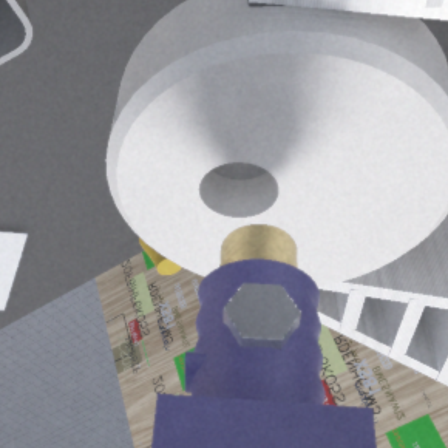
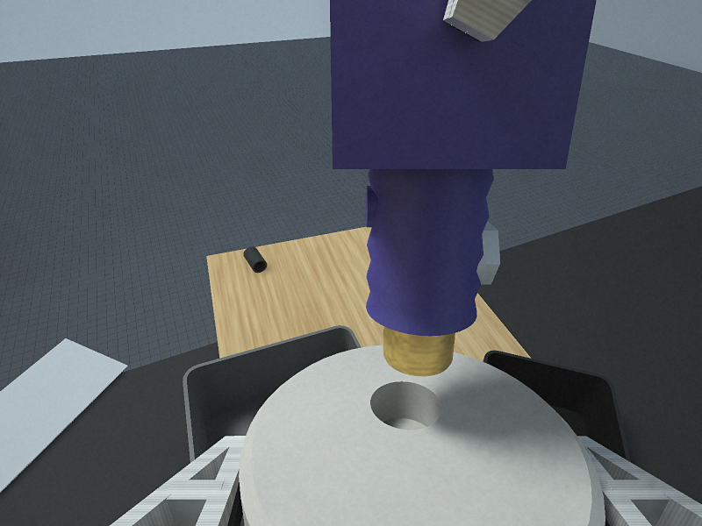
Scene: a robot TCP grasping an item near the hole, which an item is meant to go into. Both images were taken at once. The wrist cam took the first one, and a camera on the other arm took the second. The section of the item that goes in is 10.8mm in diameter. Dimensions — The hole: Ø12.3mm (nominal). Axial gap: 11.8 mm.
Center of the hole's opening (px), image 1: [238, 191]
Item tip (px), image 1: [258, 247]
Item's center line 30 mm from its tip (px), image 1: [256, 446]
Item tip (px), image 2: [417, 356]
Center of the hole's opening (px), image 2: [405, 403]
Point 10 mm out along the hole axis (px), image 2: [408, 354]
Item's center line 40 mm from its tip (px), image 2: [435, 76]
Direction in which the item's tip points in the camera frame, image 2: [0.00, 0.93, 0.36]
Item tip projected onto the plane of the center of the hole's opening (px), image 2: [413, 416]
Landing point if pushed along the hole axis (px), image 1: [259, 188]

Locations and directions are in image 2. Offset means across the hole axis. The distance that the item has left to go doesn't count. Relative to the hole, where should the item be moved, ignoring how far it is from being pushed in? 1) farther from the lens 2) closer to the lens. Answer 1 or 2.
1

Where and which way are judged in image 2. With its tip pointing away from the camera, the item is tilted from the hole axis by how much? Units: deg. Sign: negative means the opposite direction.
0.0
